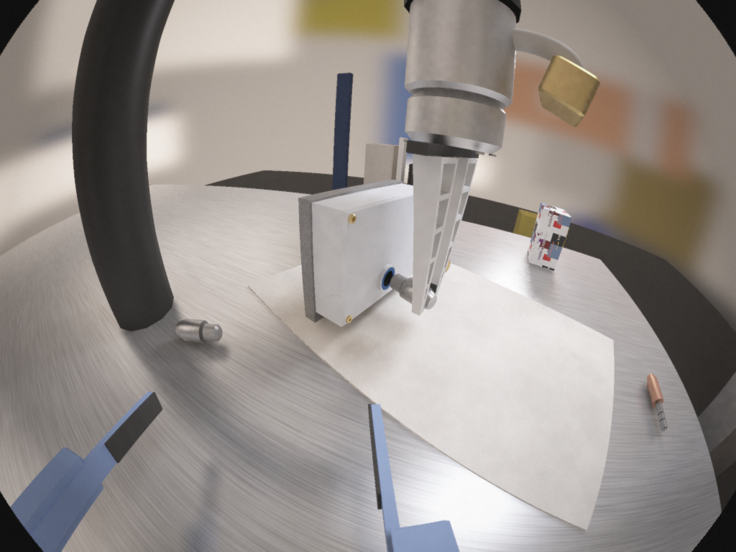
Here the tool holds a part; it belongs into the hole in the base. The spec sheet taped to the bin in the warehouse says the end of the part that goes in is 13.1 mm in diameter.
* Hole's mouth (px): (388, 278)
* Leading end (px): (393, 279)
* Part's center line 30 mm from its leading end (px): (423, 297)
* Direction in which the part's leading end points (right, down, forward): [-0.67, -0.41, 0.63]
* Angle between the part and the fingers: 90°
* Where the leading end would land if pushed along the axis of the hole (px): (388, 277)
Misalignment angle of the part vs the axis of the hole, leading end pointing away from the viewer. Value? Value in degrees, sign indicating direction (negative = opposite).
+9
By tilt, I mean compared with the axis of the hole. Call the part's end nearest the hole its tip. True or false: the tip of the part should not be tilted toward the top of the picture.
True
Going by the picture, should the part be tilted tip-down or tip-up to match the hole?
tip-down
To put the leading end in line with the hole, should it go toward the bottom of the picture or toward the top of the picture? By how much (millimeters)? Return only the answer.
Down, 0.8 mm
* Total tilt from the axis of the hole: 11°
